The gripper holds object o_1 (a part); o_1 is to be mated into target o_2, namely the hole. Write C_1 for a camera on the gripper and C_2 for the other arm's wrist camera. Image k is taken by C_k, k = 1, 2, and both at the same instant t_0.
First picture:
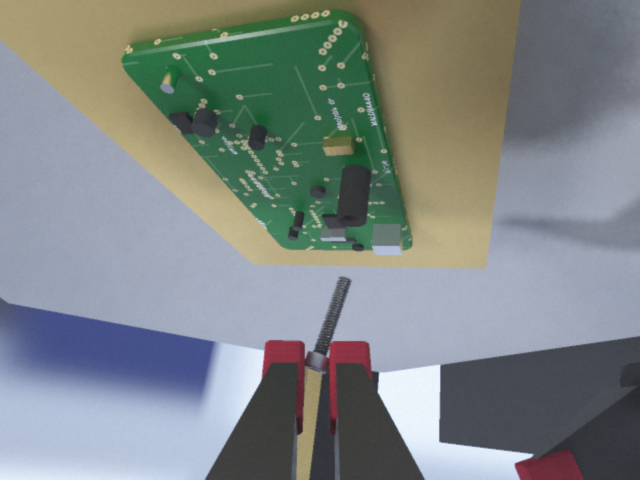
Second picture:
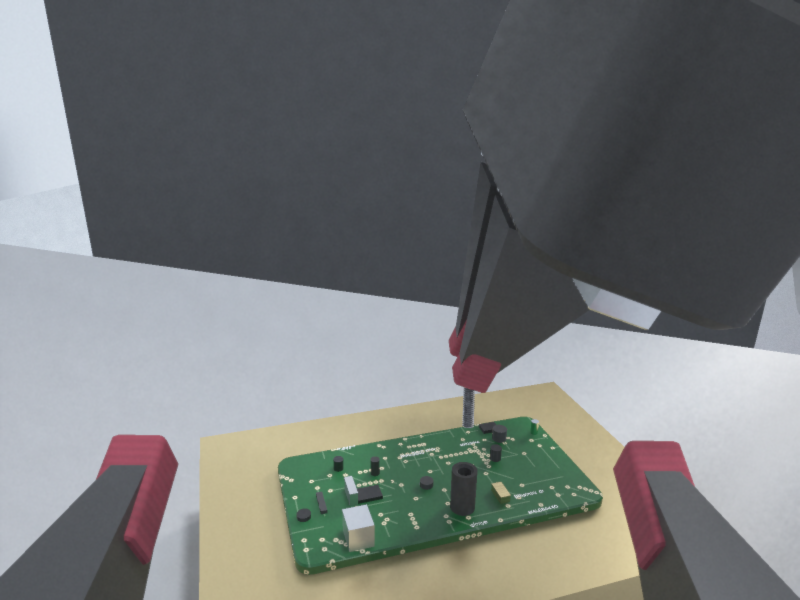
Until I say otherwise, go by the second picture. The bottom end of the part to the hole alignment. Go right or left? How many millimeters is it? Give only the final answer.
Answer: 0.3 mm left

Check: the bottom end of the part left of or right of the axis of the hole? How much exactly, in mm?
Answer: 0.3 mm right

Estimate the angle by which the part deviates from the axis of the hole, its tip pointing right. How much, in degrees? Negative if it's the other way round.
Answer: 1

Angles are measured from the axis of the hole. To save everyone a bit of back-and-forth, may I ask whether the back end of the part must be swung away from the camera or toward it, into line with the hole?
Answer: Toward
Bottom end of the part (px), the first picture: [345, 278]
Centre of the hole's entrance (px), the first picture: [351, 220]
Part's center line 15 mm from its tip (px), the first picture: [327, 330]
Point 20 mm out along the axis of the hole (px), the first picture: [344, 285]
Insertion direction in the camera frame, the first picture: [0.13, -0.91, 0.40]
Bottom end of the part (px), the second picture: [467, 426]
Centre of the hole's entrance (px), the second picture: [464, 469]
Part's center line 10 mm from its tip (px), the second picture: [468, 397]
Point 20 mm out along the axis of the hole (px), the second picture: [467, 421]
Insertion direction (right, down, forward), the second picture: [-0.01, 0.93, 0.37]
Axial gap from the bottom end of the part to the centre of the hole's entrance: 18.1 mm
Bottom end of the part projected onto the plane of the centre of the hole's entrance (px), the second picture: [465, 470]
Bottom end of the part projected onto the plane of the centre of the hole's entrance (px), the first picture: [351, 220]
